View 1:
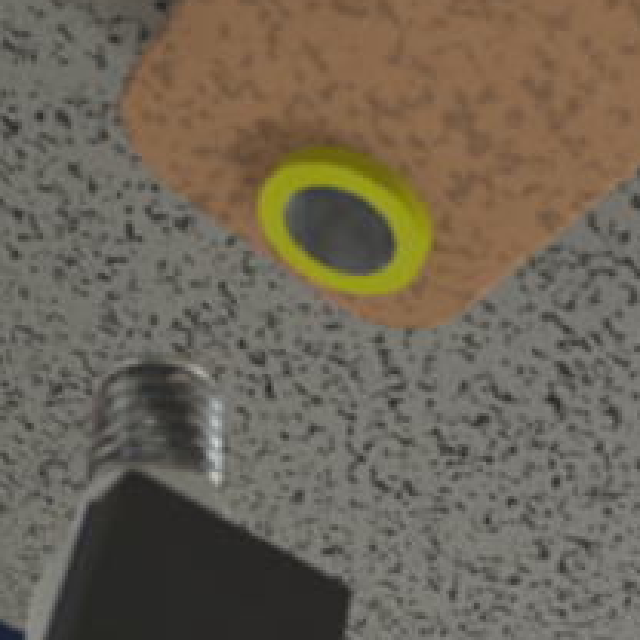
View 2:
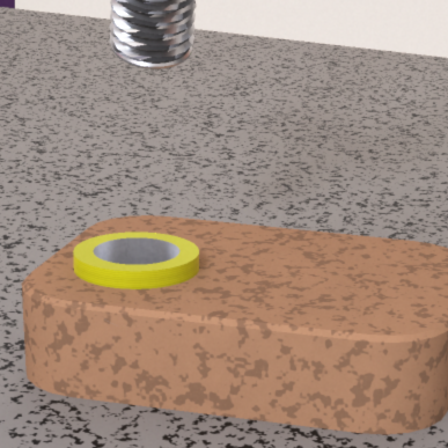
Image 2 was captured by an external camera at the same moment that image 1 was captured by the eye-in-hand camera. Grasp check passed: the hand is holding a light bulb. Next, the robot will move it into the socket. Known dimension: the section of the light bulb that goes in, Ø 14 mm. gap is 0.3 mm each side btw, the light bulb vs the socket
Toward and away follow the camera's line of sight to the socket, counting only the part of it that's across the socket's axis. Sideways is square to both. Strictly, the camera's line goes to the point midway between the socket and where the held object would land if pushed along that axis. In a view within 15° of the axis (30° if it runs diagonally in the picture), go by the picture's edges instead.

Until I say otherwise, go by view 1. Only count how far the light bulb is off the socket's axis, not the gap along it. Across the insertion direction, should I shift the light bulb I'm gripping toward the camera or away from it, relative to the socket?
I should shift it away from the camera.
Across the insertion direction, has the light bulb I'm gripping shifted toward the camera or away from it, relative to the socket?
It has shifted toward the camera.
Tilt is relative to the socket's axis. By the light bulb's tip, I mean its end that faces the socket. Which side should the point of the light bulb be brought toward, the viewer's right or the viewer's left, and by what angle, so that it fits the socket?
The viewer's right, 22°
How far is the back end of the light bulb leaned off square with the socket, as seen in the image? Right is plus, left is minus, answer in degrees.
22°
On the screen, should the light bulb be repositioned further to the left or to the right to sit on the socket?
It should be repositioned further to the right.
